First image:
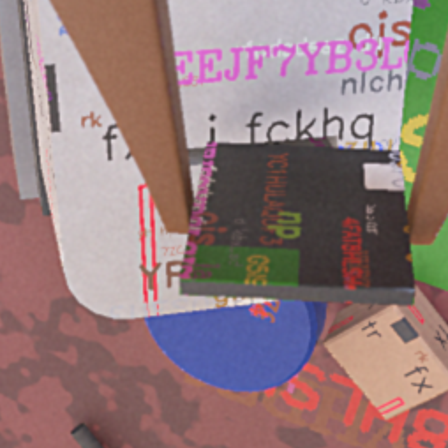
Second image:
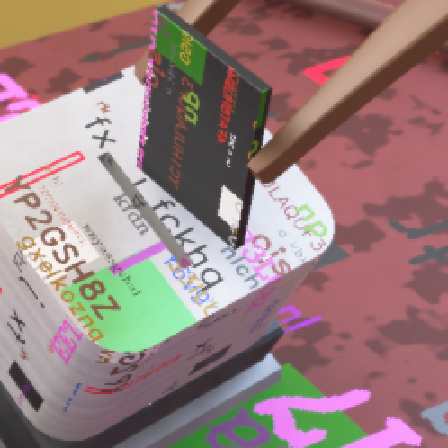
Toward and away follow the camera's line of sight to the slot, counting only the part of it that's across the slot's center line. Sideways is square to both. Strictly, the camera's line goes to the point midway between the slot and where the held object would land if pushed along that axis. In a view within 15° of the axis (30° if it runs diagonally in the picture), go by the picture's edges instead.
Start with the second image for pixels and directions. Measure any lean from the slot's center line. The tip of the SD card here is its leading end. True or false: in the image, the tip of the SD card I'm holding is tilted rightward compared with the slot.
True
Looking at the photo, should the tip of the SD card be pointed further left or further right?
It should be pointed further left.
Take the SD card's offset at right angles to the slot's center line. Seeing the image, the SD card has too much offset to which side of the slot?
The right
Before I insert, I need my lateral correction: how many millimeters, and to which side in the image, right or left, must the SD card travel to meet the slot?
6 mm, left
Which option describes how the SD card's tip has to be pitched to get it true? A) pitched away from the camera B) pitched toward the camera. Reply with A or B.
A
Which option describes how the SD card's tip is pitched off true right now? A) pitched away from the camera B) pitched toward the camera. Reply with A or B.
B
